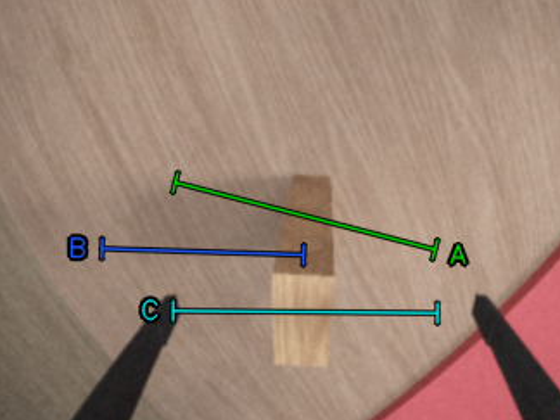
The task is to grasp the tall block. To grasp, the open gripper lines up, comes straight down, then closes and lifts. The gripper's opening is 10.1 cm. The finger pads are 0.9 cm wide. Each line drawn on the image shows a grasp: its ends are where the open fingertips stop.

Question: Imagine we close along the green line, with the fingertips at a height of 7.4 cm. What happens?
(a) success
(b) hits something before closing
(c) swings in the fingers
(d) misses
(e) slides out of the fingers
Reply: d
